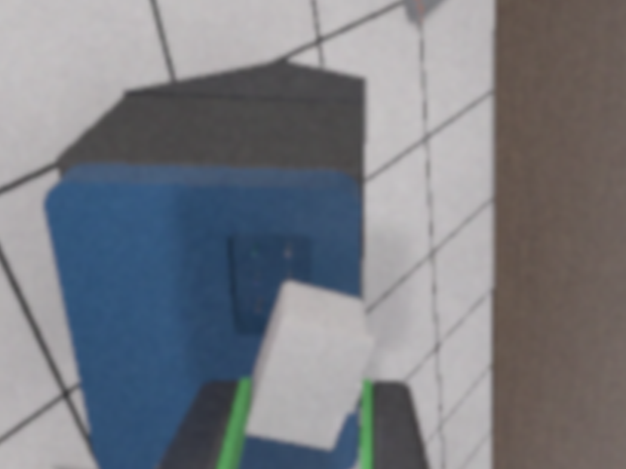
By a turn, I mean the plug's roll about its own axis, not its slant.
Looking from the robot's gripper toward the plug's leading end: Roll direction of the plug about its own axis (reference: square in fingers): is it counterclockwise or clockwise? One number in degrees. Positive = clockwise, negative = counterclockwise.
18.0
